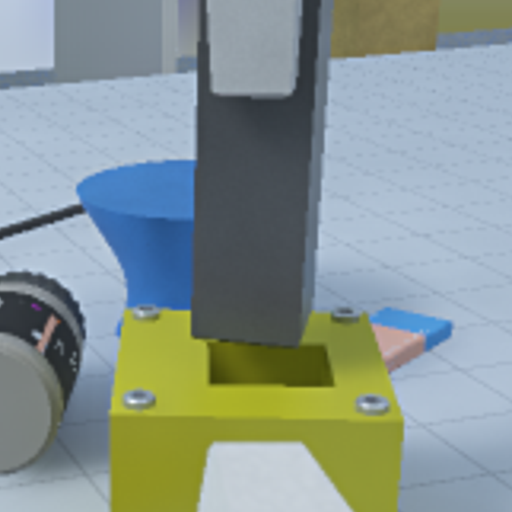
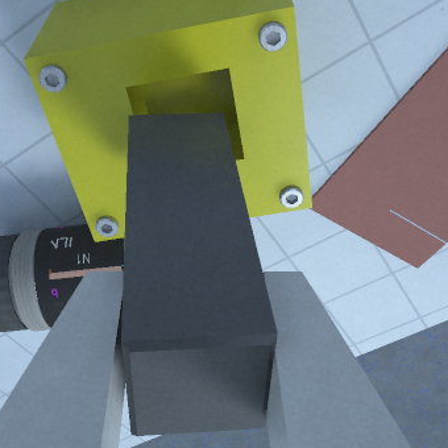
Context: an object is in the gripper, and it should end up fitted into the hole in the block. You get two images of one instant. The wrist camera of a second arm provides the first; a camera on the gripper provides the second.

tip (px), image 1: (252, 325)
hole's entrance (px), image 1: (268, 363)
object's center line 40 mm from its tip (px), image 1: (261, 142)
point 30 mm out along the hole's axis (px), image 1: (274, 226)
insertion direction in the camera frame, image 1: [0.05, 0.93, 0.37]
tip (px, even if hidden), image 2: (176, 153)
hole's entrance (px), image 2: (187, 124)
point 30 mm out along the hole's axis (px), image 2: (186, 191)
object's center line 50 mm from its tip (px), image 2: (190, 289)
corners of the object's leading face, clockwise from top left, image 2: (133, 117), (218, 115), (216, 186), (138, 188)
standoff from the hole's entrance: 7.4 mm
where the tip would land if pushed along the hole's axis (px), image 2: (177, 138)
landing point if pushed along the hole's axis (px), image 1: (251, 357)
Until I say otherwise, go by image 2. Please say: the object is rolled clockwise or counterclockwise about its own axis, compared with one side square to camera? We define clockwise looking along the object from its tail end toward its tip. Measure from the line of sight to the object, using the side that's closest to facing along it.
clockwise
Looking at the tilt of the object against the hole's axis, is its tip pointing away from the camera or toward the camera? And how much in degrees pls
away, 1°
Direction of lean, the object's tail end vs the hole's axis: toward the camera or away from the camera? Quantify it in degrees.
toward, 1°
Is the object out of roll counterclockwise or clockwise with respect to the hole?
clockwise
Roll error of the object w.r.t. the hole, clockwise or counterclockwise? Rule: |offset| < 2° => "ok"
clockwise
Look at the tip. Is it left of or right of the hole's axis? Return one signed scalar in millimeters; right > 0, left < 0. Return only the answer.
-2.4
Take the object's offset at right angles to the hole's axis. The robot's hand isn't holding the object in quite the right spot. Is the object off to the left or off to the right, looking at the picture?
It's off to the left.
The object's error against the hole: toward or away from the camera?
Away
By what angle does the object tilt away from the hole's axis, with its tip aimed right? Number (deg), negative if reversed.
-4
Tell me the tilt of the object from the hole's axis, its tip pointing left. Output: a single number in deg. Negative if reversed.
4
